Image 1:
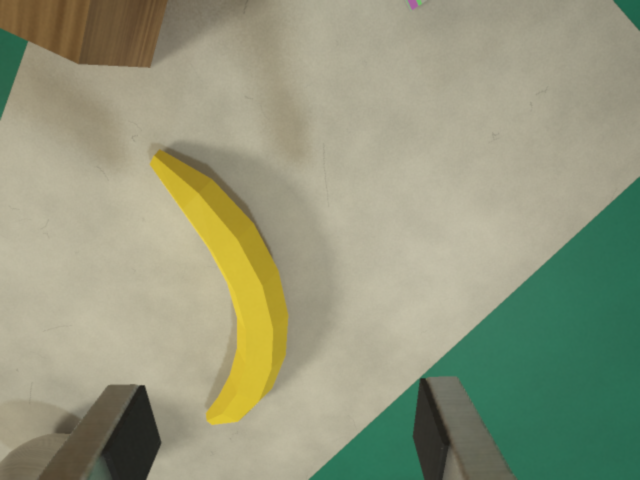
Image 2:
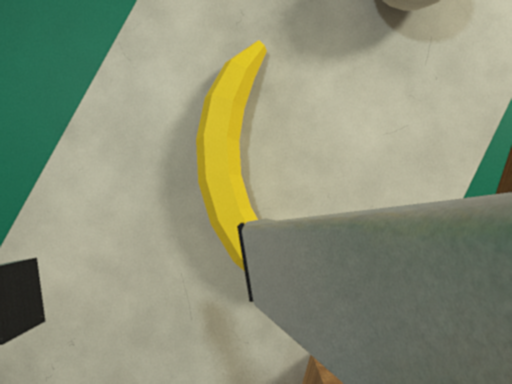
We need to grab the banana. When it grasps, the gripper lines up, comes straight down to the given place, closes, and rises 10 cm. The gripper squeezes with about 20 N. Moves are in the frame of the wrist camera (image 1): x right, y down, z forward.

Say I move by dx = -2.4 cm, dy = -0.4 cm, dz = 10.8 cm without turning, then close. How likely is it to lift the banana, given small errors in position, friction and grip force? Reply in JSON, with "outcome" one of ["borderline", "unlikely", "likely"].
{"outcome": "likely"}

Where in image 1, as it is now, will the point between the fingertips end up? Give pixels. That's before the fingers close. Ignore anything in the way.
(261, 314)

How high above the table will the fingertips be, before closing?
0.8 cm

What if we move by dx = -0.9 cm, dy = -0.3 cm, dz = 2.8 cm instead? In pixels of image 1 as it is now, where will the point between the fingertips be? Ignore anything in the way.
(266, 364)

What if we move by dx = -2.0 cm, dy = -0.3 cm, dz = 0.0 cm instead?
(210, 398)

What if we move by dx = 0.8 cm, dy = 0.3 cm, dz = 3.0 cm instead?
(317, 379)
